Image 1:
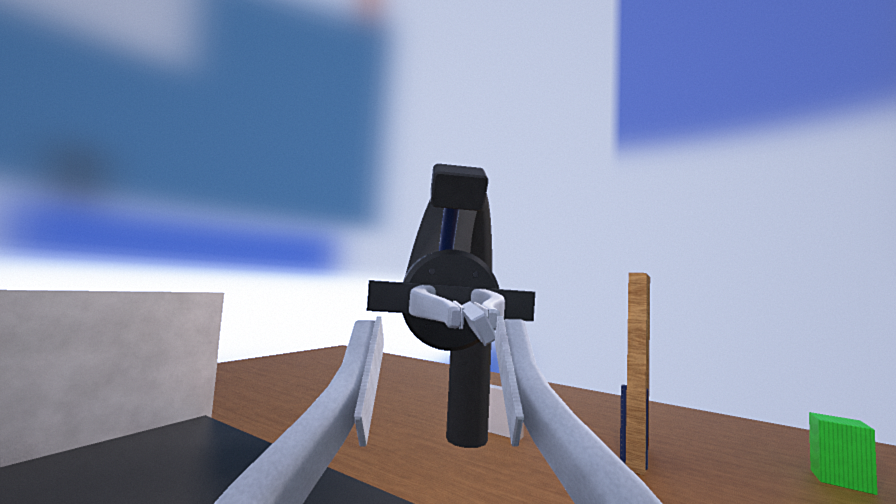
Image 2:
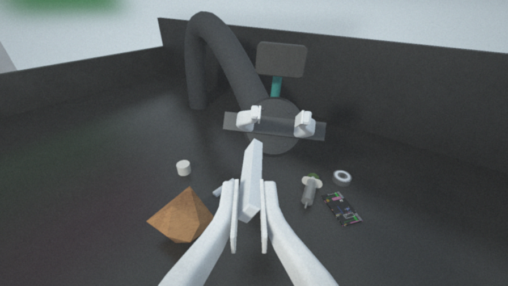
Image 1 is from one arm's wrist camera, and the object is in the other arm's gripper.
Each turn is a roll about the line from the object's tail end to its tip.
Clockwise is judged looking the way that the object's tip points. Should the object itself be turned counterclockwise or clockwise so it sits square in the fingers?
Counterclockwise
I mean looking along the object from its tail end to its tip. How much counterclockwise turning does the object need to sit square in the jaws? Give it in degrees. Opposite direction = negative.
31
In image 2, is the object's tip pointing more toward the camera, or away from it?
Away
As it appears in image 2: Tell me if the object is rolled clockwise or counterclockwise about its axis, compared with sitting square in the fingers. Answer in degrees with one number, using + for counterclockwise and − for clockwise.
-31
